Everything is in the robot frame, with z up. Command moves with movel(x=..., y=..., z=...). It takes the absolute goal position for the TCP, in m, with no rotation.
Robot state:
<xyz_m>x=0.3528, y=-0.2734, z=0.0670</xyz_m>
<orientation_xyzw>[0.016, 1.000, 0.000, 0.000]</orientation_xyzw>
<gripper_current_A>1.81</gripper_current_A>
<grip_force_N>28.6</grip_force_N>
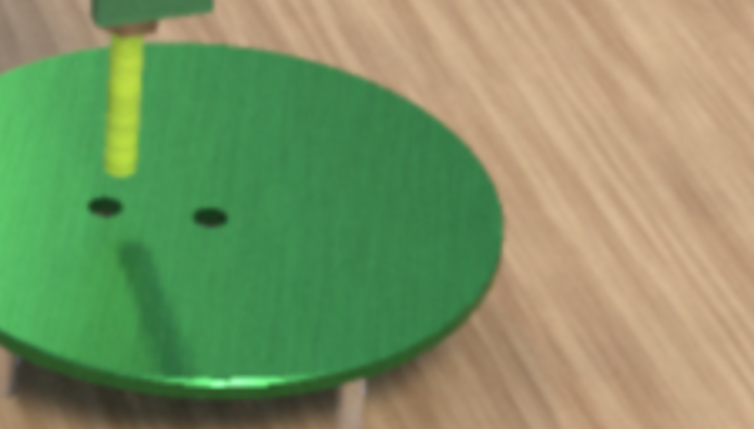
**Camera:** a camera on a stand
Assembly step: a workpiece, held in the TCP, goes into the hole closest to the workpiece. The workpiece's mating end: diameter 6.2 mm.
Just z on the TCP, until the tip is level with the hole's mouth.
movel(x=0.3528, y=-0.2734, z=0.0584)
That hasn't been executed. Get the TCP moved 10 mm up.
movel(x=0.3528, y=-0.2734, z=0.0770)
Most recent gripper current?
1.81 A
